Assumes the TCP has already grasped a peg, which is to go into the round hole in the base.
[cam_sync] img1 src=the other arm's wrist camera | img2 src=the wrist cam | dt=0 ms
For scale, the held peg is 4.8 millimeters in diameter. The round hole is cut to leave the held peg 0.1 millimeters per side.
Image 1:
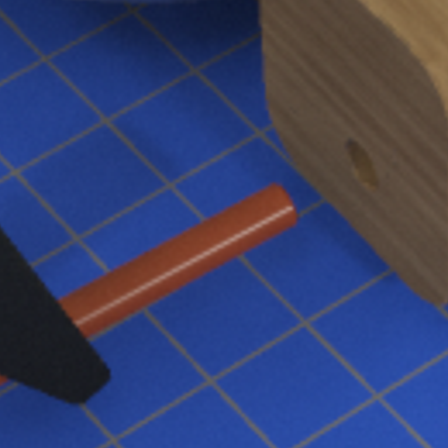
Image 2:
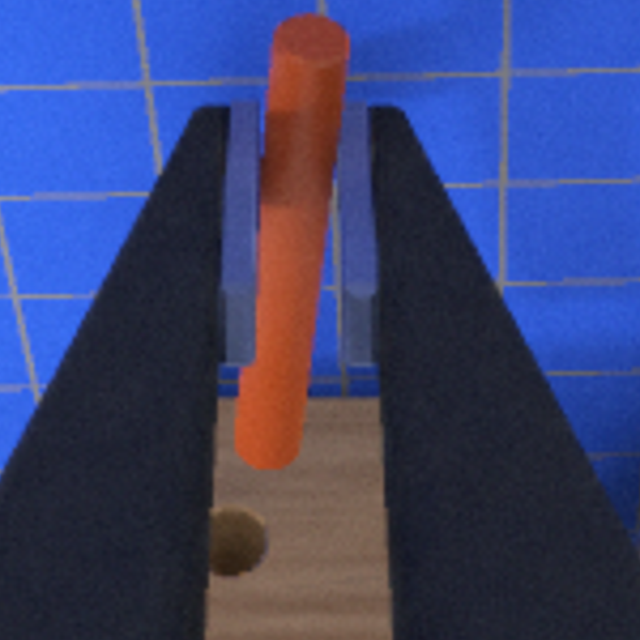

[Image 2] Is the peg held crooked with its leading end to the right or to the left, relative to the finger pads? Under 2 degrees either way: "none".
left
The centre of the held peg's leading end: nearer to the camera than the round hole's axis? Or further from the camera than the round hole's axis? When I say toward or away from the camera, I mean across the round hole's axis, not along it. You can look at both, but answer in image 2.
further
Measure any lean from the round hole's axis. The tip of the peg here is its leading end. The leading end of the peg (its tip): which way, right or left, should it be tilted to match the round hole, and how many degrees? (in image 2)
Right, 5°
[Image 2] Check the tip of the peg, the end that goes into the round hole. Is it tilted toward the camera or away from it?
Toward the camera
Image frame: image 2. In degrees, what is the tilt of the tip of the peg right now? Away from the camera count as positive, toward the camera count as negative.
-6°
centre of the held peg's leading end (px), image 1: [287, 202]
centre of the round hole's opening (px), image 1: [361, 165]
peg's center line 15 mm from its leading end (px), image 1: [159, 271]
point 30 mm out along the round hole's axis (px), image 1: [109, 301]
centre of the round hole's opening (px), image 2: [230, 540]
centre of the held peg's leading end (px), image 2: [267, 444]
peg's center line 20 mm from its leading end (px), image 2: [288, 252]
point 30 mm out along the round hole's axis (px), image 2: [221, 297]
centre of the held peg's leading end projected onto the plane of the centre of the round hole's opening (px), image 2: [268, 498]
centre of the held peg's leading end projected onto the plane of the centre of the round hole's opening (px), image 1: [346, 170]
